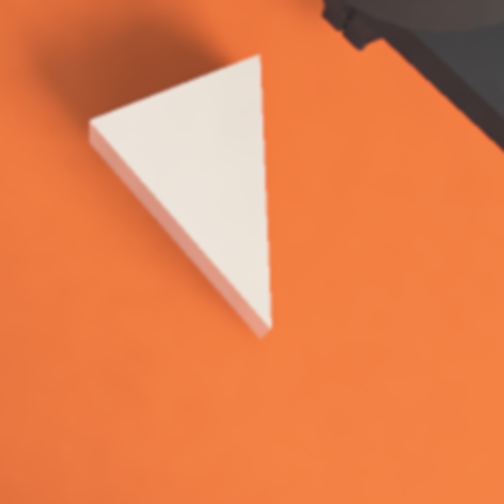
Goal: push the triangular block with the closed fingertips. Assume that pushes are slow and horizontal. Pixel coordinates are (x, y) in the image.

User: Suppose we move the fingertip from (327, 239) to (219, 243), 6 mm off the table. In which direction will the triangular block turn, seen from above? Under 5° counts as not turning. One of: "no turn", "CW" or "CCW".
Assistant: CW
